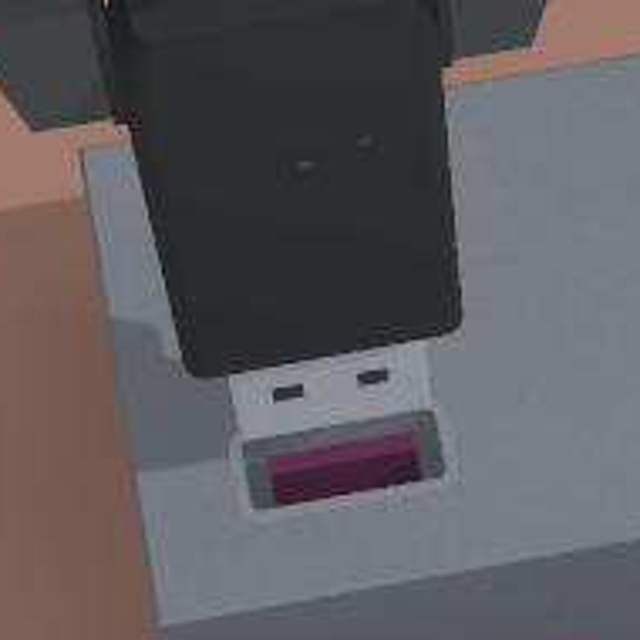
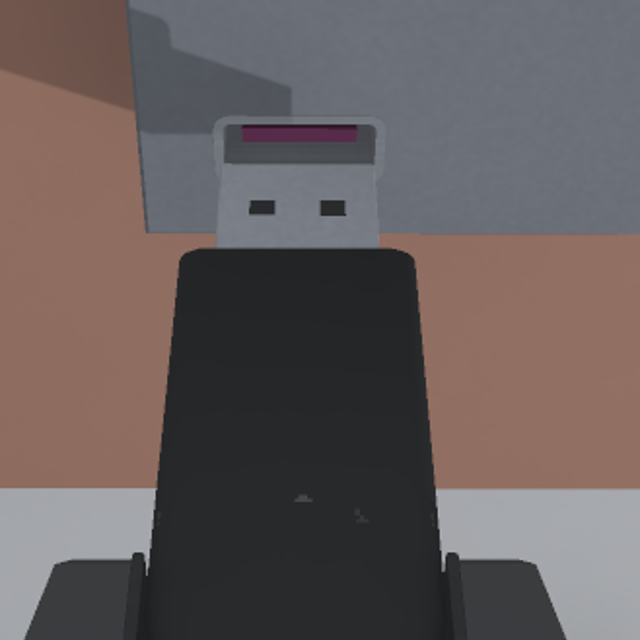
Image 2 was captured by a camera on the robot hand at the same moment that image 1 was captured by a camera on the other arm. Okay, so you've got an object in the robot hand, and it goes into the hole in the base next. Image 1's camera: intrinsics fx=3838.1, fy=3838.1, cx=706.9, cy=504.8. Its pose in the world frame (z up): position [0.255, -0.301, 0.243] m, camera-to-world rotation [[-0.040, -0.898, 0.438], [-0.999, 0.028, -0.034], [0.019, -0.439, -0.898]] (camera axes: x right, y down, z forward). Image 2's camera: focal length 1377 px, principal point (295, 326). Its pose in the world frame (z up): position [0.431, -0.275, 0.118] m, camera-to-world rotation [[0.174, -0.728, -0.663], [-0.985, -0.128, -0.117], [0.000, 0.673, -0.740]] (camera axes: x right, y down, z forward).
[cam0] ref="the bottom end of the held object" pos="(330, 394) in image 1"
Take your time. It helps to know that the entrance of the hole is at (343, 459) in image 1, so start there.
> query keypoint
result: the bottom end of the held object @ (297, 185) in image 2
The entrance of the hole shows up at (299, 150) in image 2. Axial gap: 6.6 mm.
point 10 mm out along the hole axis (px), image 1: (333, 386)
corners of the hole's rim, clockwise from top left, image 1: (239, 442), (433, 407), (448, 476), (252, 512)
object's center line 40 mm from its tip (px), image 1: (277, 57)
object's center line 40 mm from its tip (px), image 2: (295, 607)
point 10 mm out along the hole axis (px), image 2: (299, 224)
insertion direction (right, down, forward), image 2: [0.00, -0.67, 0.74]
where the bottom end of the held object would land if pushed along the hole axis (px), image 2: (297, 137)
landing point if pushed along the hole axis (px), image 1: (337, 442)
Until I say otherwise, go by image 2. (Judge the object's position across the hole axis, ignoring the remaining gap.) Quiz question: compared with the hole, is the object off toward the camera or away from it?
Toward it
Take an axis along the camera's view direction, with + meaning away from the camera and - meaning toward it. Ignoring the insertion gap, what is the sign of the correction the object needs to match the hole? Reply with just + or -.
+
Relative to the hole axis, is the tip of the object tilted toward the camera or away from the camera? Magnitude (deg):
toward, 1°
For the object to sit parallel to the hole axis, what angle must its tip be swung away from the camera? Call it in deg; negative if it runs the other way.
1
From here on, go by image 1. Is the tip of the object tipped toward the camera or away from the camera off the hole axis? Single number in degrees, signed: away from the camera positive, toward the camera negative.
1
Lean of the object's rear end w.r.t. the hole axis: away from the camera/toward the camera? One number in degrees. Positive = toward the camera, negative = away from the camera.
1
